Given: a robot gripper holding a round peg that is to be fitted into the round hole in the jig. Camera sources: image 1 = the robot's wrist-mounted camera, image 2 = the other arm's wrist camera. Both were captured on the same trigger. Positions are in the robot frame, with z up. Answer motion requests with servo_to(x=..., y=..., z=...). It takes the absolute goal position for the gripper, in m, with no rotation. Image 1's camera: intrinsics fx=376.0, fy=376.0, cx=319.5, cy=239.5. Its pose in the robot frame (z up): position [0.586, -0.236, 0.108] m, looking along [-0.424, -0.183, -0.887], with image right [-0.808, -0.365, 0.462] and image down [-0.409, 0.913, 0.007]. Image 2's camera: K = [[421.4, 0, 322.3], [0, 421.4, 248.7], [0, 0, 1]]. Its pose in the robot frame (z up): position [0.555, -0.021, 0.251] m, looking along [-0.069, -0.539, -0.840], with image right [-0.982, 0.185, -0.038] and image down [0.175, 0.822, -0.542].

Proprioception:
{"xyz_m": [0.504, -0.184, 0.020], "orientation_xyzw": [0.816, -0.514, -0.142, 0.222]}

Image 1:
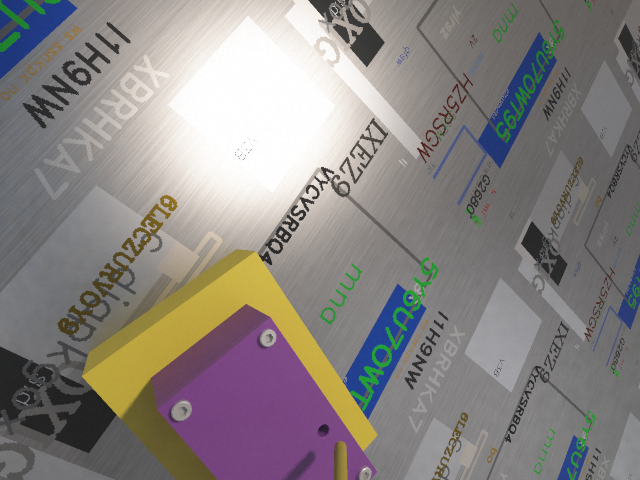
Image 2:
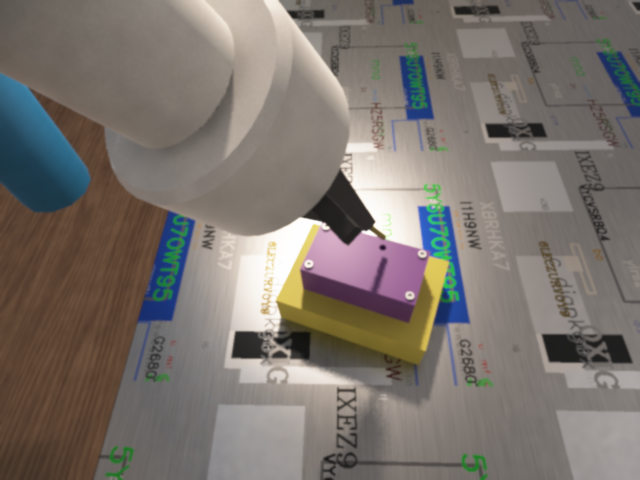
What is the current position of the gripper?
[0.504, -0.184, 0.020]
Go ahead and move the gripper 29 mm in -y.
servo_to(x=0.504, y=-0.213, z=0.020)
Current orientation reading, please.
[0.816, -0.514, -0.142, 0.222]
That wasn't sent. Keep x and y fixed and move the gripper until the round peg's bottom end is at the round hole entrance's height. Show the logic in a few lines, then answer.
Now at [0.504, -0.184, 0.020]
Move by [0.000, 0.000, -0.014]
x: 0.504 + 0.000 = 0.504
y: -0.184 + 0.000 = -0.184
z: 0.020 - 0.014 = 0.006
Answer: servo_to(x=0.504, y=-0.184, z=0.006)
